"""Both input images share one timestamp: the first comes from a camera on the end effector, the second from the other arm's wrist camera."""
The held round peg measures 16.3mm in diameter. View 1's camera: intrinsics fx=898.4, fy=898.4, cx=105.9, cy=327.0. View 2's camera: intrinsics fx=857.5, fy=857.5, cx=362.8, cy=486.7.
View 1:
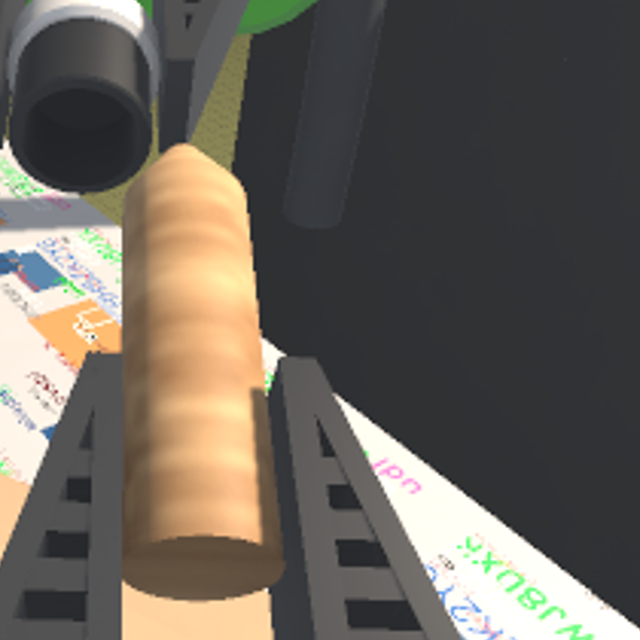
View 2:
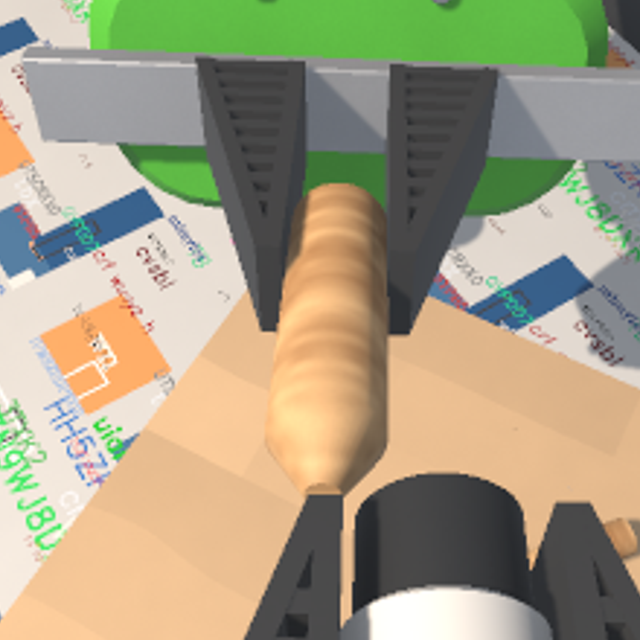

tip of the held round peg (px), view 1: (182, 157)
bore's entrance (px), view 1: (80, 139)
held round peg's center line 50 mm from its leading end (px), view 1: (196, 479)
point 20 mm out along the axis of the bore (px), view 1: (74, 235)
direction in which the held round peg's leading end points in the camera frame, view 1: [0.02, -0.79, 0.61]
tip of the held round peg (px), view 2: (322, 495)
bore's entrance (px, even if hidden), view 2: (438, 521)
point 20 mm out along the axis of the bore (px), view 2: (433, 400)
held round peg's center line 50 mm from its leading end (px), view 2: (337, 261)
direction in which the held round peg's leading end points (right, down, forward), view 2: [-0.02, 0.75, -0.66]
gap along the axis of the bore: 3.3 mm
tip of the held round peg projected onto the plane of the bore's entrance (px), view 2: (321, 518)
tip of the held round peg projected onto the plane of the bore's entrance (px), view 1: (181, 142)
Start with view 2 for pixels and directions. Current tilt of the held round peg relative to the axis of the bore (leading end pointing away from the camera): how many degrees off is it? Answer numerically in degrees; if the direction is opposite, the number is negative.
-4
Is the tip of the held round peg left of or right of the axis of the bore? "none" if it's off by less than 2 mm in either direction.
left
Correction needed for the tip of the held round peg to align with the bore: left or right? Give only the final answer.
right
